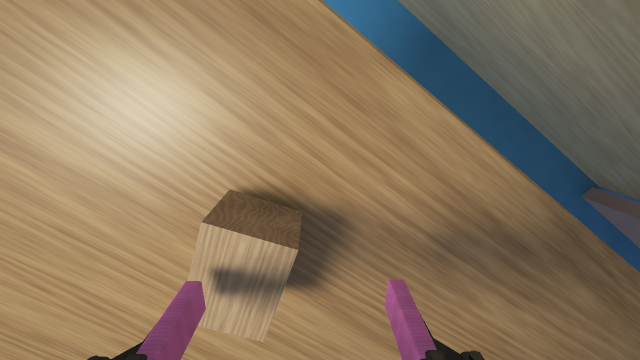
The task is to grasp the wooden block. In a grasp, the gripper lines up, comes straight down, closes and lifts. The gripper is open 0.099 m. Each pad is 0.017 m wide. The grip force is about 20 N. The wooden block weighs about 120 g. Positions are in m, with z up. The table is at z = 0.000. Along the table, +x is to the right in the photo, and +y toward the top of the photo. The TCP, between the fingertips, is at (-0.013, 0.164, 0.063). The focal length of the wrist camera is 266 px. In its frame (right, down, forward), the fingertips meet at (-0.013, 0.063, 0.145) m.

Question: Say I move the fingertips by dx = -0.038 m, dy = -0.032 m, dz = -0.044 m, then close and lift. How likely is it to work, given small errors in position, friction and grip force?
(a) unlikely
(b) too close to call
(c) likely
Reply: c

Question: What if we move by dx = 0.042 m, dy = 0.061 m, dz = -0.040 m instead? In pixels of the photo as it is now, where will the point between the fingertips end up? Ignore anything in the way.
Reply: (364, 166)

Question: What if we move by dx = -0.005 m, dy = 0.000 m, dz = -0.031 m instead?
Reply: (291, 260)
